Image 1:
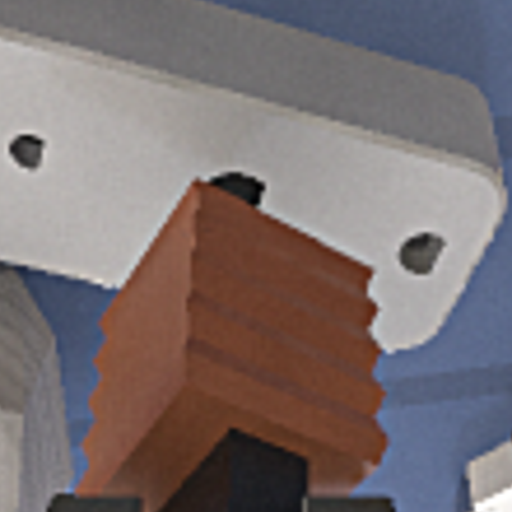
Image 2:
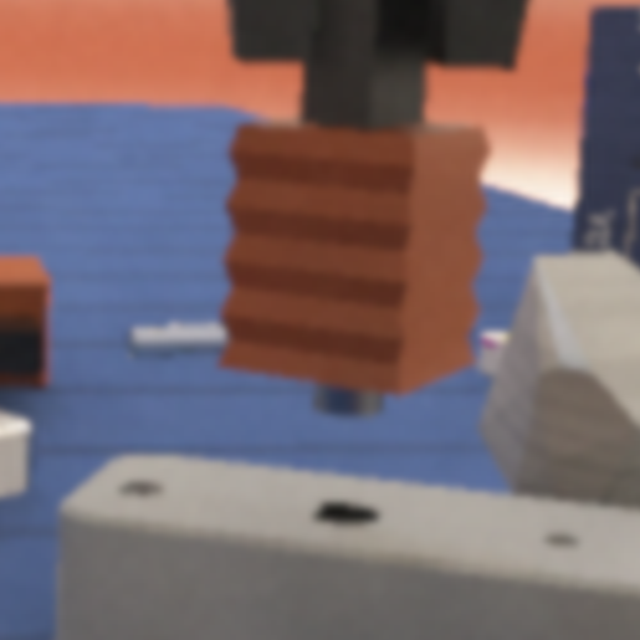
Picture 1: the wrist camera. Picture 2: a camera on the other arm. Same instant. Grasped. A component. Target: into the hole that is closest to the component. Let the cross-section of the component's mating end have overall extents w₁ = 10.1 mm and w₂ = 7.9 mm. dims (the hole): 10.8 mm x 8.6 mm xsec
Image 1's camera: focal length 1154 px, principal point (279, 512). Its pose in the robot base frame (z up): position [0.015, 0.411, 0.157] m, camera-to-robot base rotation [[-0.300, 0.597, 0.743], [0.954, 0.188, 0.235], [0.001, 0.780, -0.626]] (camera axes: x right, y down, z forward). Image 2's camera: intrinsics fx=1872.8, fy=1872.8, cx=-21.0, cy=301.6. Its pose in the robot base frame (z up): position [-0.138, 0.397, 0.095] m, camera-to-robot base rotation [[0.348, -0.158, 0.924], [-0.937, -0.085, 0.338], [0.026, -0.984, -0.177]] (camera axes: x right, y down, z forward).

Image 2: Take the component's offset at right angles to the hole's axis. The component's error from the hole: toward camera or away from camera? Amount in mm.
Toward camera, 1 mm.
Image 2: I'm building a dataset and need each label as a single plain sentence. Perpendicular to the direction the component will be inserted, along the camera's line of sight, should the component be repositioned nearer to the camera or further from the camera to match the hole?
It should be repositioned further from the camera.
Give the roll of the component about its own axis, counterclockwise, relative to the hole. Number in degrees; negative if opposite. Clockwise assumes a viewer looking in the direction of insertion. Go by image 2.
-15
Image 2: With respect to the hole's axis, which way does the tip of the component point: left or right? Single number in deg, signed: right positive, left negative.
0
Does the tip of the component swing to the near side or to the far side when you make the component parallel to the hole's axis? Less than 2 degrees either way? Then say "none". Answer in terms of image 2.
none
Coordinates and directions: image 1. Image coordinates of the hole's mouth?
(235, 205)
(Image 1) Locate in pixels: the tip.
(235, 266)
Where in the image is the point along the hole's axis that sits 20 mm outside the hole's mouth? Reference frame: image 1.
(231, 299)
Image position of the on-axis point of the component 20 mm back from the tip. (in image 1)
(231, 373)
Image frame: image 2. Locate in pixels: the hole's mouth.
(340, 513)
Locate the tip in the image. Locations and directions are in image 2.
(345, 408)
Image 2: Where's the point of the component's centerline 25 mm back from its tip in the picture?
(356, 224)
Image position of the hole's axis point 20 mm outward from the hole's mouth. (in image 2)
(349, 370)
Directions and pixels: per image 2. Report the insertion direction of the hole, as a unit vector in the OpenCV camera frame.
[-0.03, 0.98, 0.18]
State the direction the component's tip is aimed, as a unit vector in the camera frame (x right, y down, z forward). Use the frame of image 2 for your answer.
[-0.03, 0.98, 0.18]
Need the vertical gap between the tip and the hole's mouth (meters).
0.015
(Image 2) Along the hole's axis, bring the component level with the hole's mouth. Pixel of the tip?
(338, 515)
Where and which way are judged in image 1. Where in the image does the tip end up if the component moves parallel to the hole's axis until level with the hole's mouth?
(237, 197)
